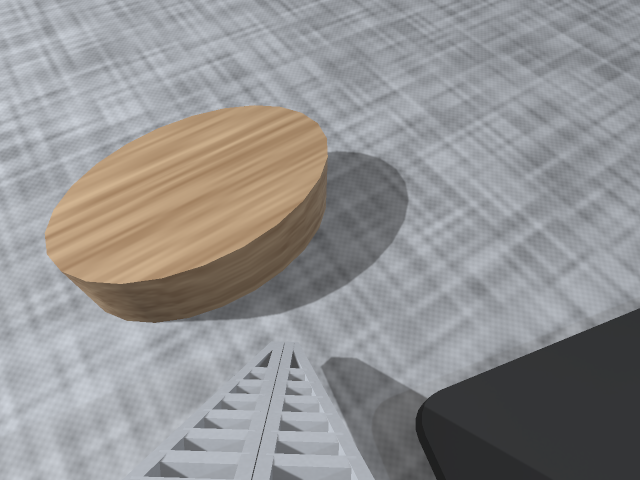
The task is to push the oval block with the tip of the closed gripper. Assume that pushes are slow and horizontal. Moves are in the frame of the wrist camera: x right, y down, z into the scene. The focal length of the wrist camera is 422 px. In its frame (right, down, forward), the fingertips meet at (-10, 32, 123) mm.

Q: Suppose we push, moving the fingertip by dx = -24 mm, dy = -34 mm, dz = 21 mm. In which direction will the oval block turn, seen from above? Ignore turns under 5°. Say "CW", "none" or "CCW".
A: none

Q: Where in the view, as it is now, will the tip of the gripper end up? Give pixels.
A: (220, 232)

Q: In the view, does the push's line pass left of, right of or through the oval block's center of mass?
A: Through it

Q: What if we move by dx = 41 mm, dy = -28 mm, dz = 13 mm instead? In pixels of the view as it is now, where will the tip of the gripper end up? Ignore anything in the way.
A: (415, 250)

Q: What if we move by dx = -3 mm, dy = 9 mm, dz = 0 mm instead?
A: (275, 378)

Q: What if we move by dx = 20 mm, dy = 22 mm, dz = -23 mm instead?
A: (362, 468)
